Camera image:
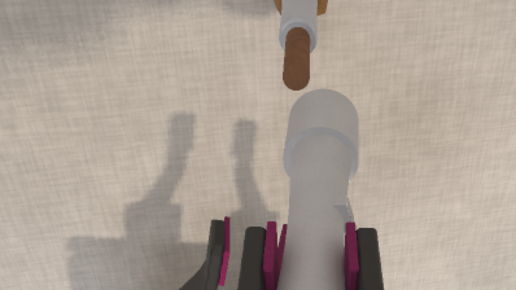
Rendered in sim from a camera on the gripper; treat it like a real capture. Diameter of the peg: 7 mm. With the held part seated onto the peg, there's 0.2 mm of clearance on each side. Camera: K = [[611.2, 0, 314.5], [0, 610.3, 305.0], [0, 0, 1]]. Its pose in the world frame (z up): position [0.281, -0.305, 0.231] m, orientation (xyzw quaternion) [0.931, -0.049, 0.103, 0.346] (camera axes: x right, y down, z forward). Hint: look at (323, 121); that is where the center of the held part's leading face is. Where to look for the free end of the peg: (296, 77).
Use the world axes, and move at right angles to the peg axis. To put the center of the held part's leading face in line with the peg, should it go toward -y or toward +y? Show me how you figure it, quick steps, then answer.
Move to the right ≈ -7.3 mm, along [0.97, -0.04, 0.22]
Move further from the camera ≈ -8.2 mm, along [-0.02, -1.00, -0.08]
y: -7.3 × -0.04 + -8.2 × -1.0 = 8.5 mm
Answer: +y
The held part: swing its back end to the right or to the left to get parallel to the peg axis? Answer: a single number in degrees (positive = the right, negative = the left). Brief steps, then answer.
Leading end at (323, 121)
50 mm back along its center line: (314, 244)
If it were straight, that would be at (326, 244)
The difference has a component of 11.5 px to the left
At about 5.0 px/mm, that's 11.5 / 5.0 = 2.3 mm
Its back end leans asin(2.3 / 50) = 3° that way, so its leading end points to the right
Answer: 3
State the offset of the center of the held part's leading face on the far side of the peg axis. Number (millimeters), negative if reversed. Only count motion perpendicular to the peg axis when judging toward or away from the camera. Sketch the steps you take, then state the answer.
Leading end at (323, 121), peg at (296, 77)
Gap along the axis ≈ 7.4 mm
Pushed straight on, it lands at (323, 107)
Its miss has a component of 29.7 px further from the camera
Scale that way ≈ 3.64 px/mm
Offset = 29.7 / 3.64 = 8.2 mm
Answer: 8.2
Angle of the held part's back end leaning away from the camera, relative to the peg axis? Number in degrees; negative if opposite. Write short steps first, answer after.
If it were straight, the held part would be seen about 28° from end-on
It's seen about 28° from end-on
Its back end leans 28 - 28 = 0°
Answer: 0
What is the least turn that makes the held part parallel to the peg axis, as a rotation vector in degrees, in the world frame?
[0, 3, 0]
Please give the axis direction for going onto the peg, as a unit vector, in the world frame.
[0.23, 0.07, -0.97]
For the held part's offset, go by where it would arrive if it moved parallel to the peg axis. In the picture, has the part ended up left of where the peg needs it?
No
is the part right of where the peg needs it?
yes
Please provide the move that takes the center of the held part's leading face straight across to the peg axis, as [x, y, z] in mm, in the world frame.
[-6.9, 8.4, -1.0]
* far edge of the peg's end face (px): (296, 90)
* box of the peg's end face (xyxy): [282, 64, 309, 90]
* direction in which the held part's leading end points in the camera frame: [0.05, -0.71, 0.71]
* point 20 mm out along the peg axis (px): (294, 115)
